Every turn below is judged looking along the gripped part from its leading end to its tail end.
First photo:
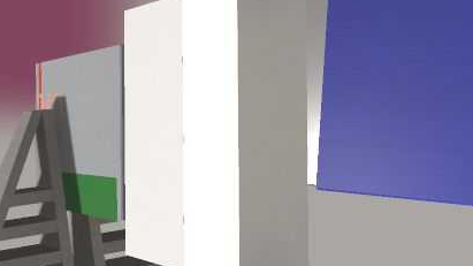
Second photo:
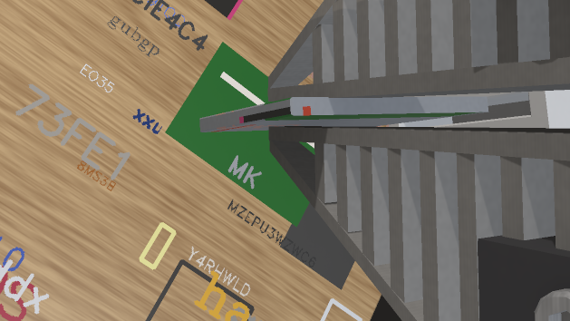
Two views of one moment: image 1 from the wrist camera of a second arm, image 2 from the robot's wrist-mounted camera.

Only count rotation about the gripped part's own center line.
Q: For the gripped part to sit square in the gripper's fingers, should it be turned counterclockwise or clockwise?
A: counterclockwise

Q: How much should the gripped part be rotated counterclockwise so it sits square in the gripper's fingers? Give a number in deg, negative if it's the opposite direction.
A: 5
